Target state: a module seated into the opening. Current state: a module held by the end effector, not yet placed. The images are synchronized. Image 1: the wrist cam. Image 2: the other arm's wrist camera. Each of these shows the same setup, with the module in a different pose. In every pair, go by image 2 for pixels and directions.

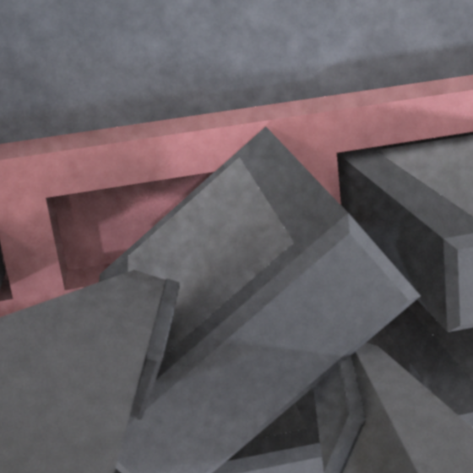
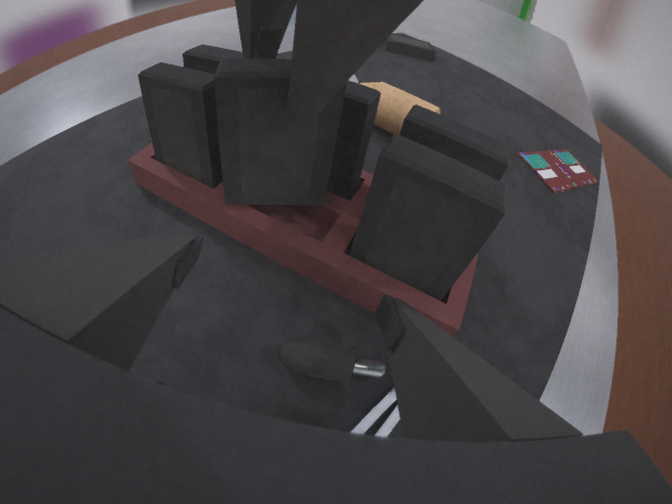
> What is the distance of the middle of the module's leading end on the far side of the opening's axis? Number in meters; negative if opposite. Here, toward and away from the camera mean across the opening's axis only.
0.003
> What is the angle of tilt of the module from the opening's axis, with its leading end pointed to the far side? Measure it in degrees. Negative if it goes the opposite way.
1
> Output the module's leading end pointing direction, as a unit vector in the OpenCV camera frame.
[-0.07, 0.64, 0.77]

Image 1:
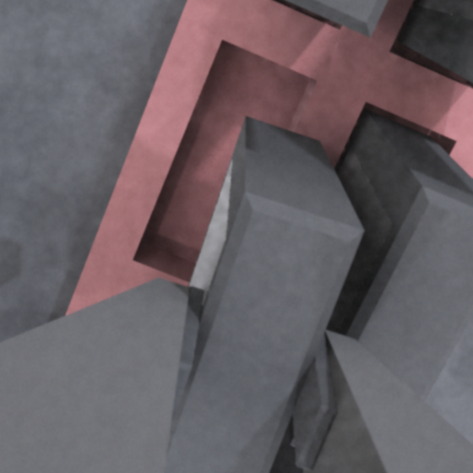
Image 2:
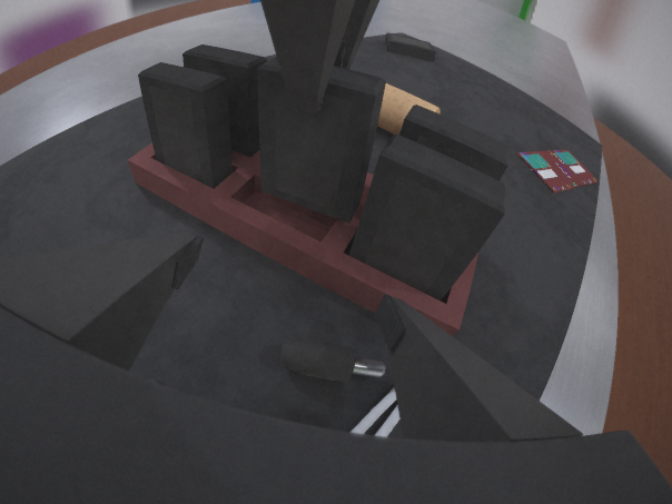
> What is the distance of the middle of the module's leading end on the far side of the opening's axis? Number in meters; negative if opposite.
0.004
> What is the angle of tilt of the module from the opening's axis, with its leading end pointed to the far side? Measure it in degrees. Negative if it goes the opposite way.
-1
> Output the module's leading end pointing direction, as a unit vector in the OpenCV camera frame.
[-0.03, 0.66, 0.75]
